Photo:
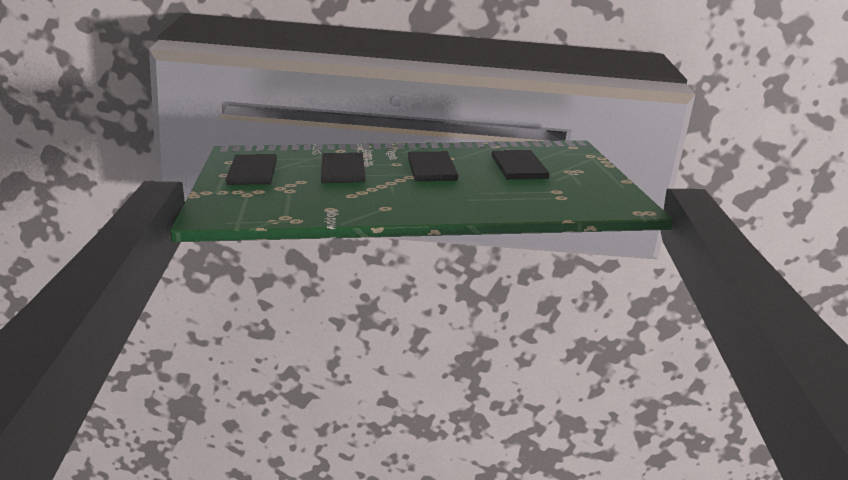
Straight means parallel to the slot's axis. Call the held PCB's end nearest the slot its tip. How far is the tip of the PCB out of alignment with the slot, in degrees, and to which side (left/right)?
5 degrees, left
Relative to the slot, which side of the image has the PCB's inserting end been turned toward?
Left
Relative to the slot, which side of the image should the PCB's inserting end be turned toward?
Right
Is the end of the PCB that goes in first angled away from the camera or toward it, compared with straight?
away
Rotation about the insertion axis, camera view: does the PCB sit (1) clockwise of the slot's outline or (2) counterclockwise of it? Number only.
2
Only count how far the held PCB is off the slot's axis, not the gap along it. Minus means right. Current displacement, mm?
-2.1 mm
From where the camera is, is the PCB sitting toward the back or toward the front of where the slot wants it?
front
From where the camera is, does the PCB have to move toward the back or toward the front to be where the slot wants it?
back
